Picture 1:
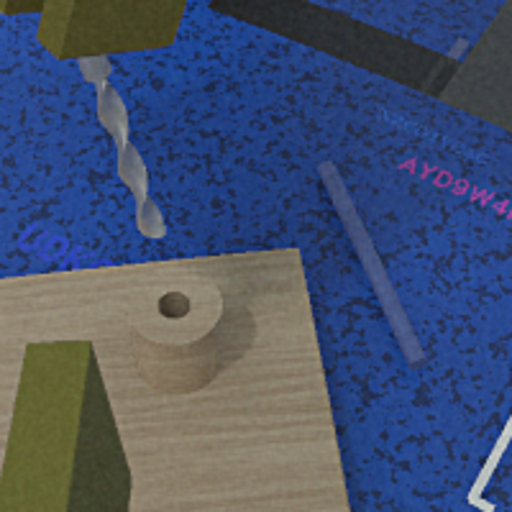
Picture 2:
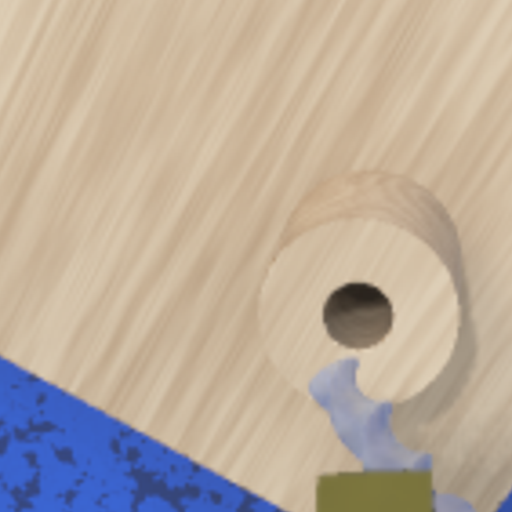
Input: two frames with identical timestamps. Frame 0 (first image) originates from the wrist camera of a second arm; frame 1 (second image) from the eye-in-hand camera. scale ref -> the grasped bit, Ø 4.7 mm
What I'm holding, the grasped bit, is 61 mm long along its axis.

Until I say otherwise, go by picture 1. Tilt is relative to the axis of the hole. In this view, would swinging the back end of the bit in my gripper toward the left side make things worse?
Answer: Yes

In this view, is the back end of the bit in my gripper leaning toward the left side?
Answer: Yes

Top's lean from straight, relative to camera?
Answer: 12° away from the camera.

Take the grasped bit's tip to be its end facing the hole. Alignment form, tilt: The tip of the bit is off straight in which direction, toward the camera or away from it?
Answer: The tip is off straight by 12° toward the camera.

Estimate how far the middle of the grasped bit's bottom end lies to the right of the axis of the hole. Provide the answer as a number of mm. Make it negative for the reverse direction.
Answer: -3

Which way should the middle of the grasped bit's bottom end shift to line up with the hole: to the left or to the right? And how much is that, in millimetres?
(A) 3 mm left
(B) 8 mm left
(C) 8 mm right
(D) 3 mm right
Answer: D

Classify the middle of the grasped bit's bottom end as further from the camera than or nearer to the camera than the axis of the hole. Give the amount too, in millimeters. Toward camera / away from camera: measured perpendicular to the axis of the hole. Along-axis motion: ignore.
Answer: Nearer, 2 mm

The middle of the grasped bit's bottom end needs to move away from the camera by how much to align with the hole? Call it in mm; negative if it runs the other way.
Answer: 2
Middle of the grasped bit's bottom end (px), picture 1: (153, 233)
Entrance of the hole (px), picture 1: (174, 304)
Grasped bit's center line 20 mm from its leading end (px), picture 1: (122, 143)
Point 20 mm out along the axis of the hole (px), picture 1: (169, 241)
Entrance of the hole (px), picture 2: (358, 316)
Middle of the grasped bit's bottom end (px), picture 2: (333, 376)
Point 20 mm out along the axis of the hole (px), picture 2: (343, 392)
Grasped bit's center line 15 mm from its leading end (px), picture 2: (375, 434)
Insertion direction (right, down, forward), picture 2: [0.11, -0.42, 0.90]
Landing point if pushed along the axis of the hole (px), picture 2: (353, 283)
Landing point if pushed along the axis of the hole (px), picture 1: (162, 314)

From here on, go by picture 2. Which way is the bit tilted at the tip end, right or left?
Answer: Left

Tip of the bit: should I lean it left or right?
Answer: Right.
